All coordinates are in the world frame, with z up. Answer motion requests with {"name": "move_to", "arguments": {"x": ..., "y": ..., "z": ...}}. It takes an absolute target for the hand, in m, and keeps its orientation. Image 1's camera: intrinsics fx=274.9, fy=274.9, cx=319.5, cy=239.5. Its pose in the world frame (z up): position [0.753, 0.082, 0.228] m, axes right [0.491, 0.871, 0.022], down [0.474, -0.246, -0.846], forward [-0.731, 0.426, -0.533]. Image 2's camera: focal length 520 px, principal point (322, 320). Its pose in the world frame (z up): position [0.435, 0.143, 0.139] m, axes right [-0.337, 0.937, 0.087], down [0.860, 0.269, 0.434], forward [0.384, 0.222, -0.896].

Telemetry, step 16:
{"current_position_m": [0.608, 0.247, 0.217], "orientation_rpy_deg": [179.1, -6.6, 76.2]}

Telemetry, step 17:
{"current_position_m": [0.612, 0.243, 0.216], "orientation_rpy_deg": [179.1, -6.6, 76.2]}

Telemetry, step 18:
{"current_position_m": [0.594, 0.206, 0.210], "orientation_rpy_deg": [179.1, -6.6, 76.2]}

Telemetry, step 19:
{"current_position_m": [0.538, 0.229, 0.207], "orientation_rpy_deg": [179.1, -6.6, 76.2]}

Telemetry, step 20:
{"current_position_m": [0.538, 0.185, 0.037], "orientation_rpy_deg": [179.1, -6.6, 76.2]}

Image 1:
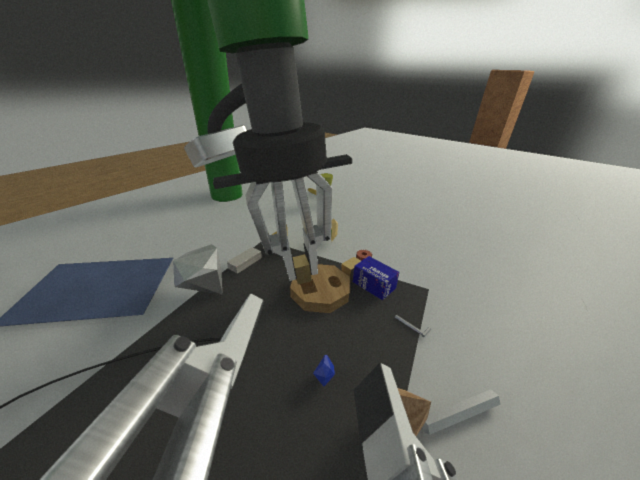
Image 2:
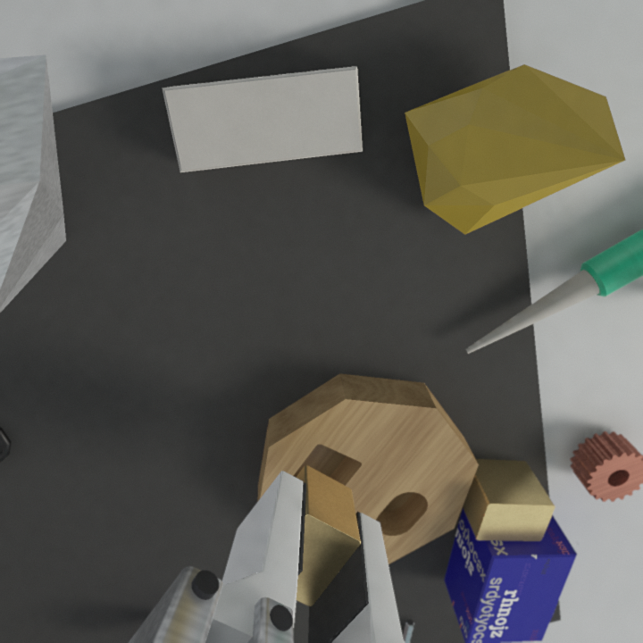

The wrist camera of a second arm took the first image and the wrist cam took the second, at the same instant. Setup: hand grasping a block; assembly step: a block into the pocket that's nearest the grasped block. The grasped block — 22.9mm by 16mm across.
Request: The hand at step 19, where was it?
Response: [0.538, 0.229, 0.207]

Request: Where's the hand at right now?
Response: [0.538, 0.185, 0.037]
